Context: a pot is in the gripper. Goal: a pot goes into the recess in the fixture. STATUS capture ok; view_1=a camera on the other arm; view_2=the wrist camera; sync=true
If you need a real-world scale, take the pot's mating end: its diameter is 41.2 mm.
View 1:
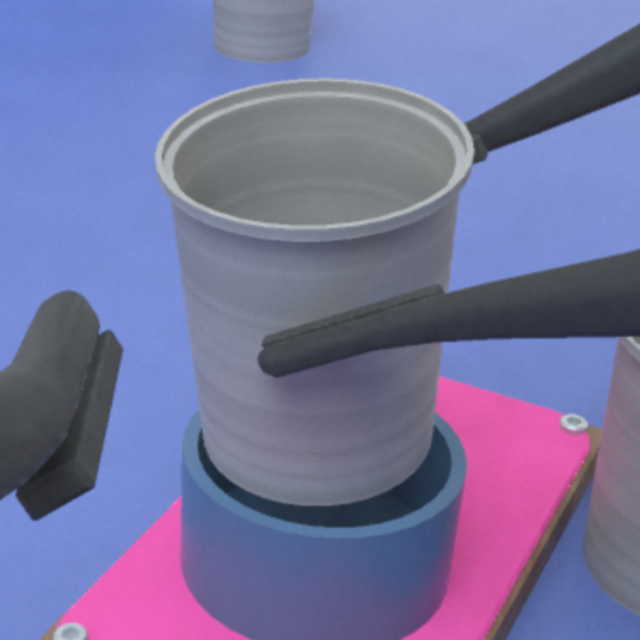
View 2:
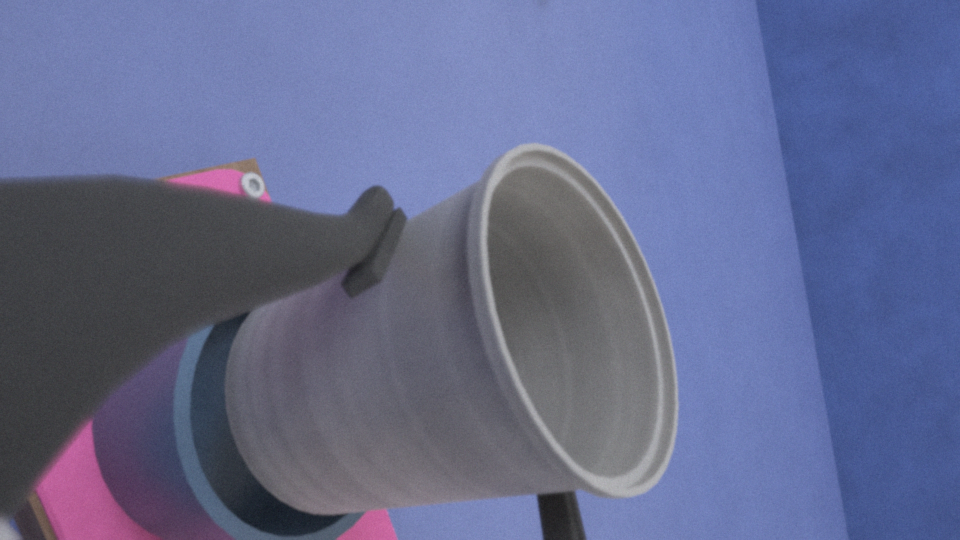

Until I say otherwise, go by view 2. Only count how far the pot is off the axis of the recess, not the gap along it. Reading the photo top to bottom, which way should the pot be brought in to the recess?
Toward the bottom

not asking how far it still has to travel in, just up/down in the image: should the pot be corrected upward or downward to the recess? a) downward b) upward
a

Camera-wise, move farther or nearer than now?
Nearer

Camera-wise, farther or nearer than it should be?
Farther

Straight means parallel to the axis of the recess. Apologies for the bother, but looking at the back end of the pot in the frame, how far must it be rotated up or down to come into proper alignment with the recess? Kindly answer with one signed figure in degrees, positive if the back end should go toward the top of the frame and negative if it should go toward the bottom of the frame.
-8°

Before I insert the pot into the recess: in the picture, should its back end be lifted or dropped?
Dropped
